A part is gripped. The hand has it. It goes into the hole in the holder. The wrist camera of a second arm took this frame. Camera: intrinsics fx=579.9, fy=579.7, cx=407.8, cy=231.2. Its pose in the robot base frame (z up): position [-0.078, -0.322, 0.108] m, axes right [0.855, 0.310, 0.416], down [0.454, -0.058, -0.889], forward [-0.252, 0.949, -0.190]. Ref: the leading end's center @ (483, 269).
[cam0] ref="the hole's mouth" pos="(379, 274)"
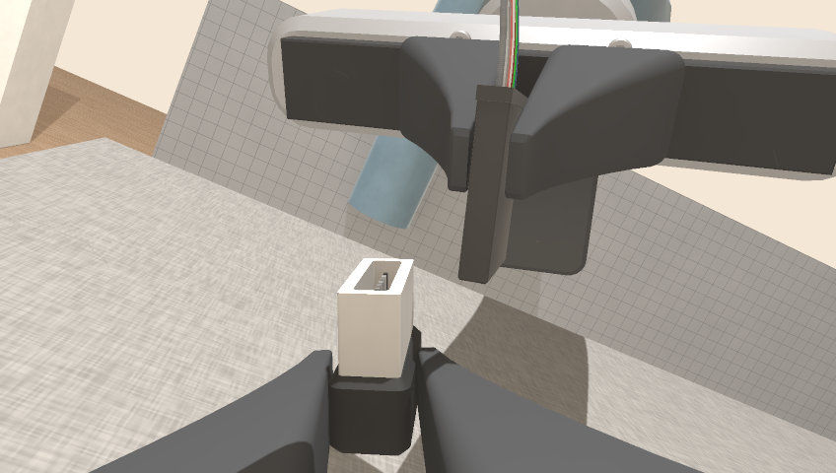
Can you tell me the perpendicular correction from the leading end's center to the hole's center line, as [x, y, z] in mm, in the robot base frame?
[-13.7, -6.8, -6.8]

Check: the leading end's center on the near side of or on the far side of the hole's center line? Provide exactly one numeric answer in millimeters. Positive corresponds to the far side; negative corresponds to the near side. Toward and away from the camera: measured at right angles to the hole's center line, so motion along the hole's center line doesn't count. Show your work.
Leading end at (483, 269), hole at (379, 274)
Gap along the axis ≈ 0.5 mm
Pushed straight in, it lands at (483, 272)
Its miss has a component of 3.6 px to the far side
Scale that way ≈ 1.46 px/mm
Offset = 3.6 / 1.46 = 2.5 mm
Answer: 2.5

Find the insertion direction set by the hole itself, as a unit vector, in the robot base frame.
[0.40, 0.10, -0.91]

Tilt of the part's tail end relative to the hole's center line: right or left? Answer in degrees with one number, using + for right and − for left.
5

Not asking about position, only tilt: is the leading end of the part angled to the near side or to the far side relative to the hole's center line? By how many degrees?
far side, 1 degree

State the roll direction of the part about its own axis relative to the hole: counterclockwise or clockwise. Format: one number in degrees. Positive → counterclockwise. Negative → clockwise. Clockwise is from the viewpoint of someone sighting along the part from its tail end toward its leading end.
-12

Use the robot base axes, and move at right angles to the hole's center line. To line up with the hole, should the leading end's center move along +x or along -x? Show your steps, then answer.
Move right ≈ -16.5 mm, along [0.87, 0.27, 0.41]
Move to the far side ≈ -2.5 mm, along [-0.29, 0.96, -0.02]
x: -16.5 × 0.87 + -2.5 × -0.29 = -13.6 mm
Answer: -x

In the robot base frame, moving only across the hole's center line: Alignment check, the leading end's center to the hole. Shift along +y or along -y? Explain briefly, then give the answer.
Move right ≈ -16.5 mm, along [0.87, 0.27, 0.41]
Move to the far side ≈ -2.5 mm, along [-0.29, 0.96, -0.02]
y: -16.5 × 0.27 + -2.5 × 0.96 = -6.9 mm
Answer: -y
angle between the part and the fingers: 74 degrees
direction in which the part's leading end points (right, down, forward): [-0.10, 0.98, 0.18]
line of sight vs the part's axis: 77 degrees
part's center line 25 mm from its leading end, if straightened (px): (487, 111)
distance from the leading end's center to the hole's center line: 16.7 mm
